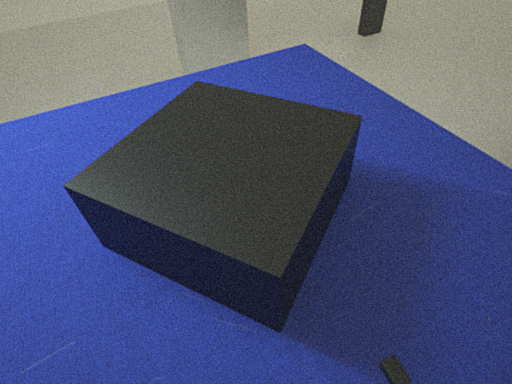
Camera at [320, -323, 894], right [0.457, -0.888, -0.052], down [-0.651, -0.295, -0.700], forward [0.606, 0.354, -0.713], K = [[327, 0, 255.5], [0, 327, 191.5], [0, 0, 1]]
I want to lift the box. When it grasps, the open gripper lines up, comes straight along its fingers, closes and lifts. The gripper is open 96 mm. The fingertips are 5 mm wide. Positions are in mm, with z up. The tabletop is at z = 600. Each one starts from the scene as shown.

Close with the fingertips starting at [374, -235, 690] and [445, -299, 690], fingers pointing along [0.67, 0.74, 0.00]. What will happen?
The fingers miss it, and close on air.

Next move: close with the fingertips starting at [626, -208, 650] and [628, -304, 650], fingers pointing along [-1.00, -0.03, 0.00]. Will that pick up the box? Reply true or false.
false
